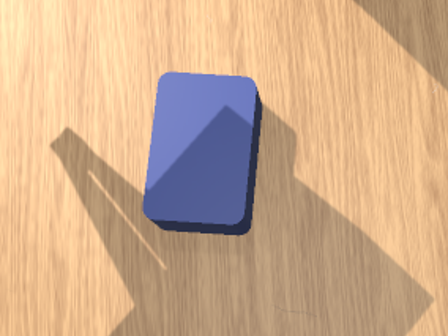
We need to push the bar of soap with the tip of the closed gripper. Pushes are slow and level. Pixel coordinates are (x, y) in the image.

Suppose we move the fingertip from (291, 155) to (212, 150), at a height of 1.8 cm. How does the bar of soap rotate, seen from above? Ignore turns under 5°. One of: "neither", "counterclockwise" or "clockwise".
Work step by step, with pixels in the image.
In the image, it goes mostly left.
The center of mass is at (205, 154).
The push's line passes through the center of mass.
Pushing left, through the center of mass, slides it with almost no turn.
Answer: neither
